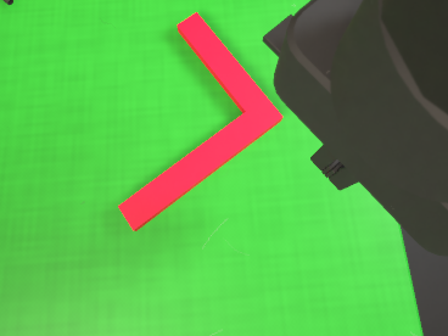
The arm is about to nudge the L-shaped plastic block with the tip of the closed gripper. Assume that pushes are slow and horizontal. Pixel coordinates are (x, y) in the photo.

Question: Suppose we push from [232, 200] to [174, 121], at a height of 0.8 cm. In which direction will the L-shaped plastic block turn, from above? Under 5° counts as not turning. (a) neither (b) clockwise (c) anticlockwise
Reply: b
